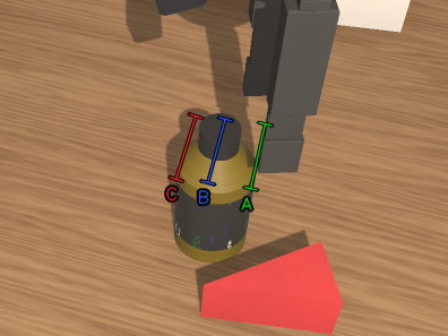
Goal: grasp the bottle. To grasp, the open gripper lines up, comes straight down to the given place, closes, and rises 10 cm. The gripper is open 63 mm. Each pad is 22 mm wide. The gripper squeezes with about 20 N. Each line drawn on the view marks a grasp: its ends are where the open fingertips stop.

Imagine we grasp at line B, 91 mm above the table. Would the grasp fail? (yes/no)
no
